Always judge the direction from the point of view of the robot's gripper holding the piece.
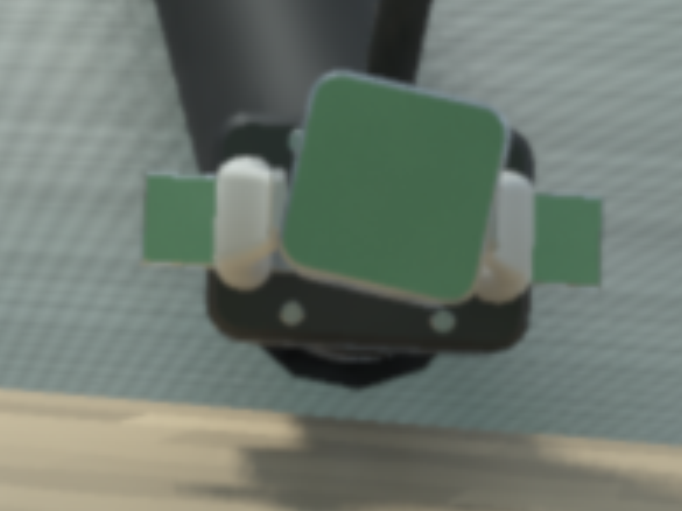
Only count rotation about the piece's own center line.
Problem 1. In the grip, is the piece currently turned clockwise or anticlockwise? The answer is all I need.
anticlockwise
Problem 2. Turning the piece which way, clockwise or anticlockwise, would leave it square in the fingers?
clockwise
